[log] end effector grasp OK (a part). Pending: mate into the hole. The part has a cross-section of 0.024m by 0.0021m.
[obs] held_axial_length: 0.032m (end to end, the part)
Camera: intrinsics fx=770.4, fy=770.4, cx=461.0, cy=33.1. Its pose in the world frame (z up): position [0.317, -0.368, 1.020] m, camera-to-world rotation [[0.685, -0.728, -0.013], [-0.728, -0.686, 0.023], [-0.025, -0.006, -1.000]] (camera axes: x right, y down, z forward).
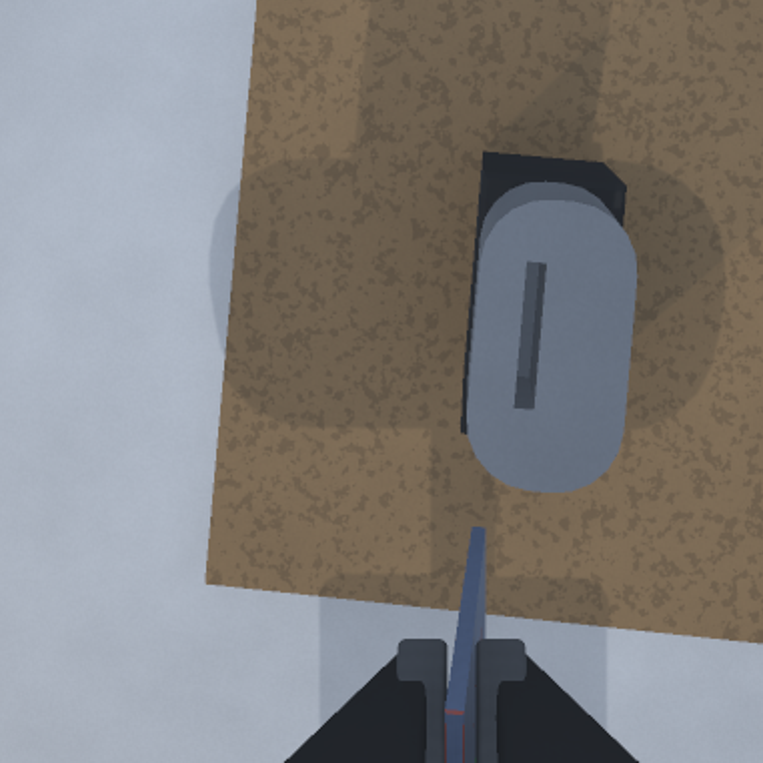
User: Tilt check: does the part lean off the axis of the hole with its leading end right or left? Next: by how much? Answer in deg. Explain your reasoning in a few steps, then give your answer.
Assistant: Leading end at (479, 607)
20 mm back along its center line: (465, 726)
If it were straight, that would be at (478, 728)
The difference has a component of 13.1 px left
At about 8.17 px/mm, that's 13.1 / 8.17 = 1.6 mm
Its tail end leans asin(1.6 / 20) = 5° that way, so its leading end points right
Final answer: Right, 5°

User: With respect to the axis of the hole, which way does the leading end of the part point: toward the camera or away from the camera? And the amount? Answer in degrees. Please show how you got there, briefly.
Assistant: If it were straight, the part would be seen about 36° from end-on
It's seen about 36° from end-on
Its tail end leans 36 - 36 = 0°
Final answer: 0°

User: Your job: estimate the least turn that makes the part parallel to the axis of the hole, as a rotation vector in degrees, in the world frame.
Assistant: [4, 3, 0]

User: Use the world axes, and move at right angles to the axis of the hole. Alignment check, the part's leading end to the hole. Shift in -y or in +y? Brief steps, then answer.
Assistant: Move right ≈ 10.8 mm, along [0.73, -0.69, 0.00]
Move away from the camera ≈ -32.5 mm, along [-0.69, -0.73, 0.00]
y: 10.8 × -0.69 + -32.5 × -0.73 = 16.3 mm
Final answer: +y

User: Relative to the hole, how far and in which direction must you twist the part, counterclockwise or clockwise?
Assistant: Twist it 5° clockwise.

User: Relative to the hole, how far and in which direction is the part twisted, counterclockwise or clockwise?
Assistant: It's twisted 5° counterclockwise.

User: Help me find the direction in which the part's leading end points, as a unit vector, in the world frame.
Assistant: [0.05, -0.06, -1.00]

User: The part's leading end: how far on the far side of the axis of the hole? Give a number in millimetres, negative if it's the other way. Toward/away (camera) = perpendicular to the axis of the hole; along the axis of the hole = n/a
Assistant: 32.5

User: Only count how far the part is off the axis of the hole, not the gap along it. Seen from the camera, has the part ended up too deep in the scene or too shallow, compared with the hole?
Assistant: Too deep

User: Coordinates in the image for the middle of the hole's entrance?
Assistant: (530, 335)

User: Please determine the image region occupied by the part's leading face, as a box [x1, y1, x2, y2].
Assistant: [471, 525, 486, 690]

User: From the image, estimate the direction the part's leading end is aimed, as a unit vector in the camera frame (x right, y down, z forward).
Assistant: [0.11, 0.01, 0.99]

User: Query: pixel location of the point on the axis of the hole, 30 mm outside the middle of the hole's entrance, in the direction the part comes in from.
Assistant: (544, 422)

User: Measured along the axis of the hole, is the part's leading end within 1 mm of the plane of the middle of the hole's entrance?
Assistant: No

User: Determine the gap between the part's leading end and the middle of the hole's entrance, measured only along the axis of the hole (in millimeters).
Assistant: 18.9 mm

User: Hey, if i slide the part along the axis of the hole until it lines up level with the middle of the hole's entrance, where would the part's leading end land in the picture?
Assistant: (479, 527)

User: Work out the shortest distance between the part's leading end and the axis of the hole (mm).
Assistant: 34.2 mm
